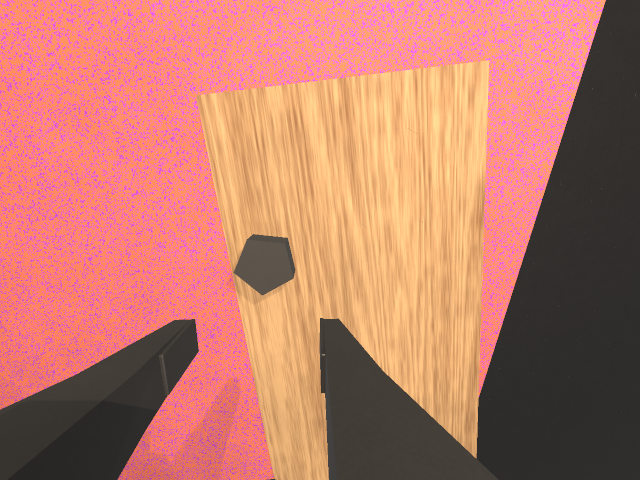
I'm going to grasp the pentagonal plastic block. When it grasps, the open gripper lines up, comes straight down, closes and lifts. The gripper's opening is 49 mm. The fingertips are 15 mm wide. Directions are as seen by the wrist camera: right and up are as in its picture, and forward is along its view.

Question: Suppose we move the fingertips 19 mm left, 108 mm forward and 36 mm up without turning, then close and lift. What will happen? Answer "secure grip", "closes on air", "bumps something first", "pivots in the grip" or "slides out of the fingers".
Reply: secure grip

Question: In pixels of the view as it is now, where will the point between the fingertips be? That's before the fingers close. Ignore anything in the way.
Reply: (267, 242)

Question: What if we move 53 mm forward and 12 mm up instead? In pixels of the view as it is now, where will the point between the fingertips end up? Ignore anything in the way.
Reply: (279, 283)

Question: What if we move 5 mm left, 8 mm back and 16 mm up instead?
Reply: (241, 300)
